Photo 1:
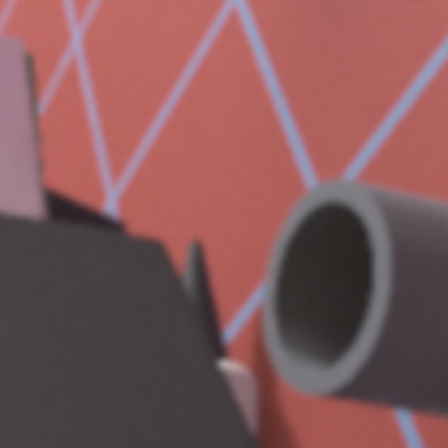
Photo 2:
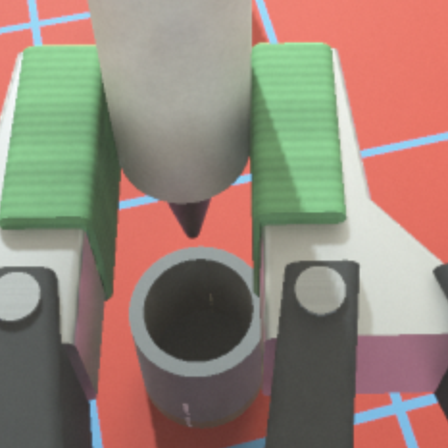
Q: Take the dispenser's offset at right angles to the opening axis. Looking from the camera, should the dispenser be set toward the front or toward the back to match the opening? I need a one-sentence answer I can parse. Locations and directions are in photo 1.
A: It should be set toward the front.
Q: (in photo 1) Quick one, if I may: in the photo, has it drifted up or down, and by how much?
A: Up, 1.2 mm
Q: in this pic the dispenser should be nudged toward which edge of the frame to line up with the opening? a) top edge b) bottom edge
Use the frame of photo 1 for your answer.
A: b
